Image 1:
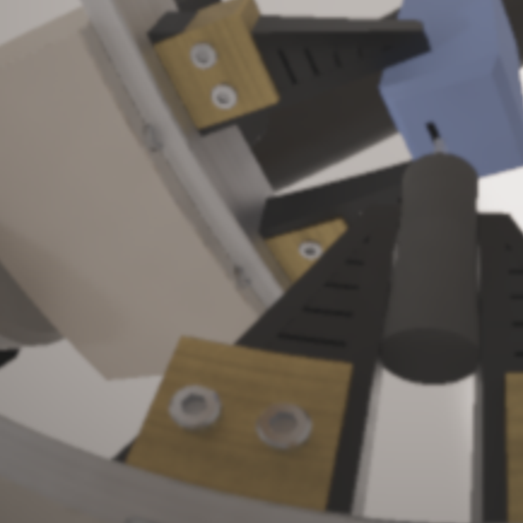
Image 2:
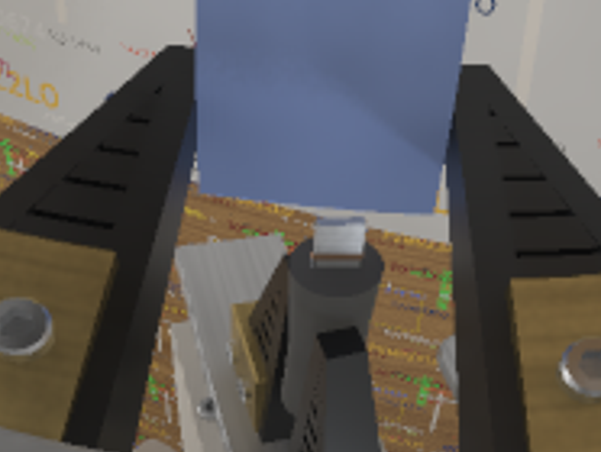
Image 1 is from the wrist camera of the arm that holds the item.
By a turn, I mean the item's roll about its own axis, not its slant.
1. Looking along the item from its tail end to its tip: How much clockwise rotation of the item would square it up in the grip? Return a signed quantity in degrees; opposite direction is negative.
14
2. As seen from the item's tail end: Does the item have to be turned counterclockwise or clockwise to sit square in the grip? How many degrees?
Clockwise, 14°
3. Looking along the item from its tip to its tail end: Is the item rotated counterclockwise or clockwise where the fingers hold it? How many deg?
Clockwise, 14°
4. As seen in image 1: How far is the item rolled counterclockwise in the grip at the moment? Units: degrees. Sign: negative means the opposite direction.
14
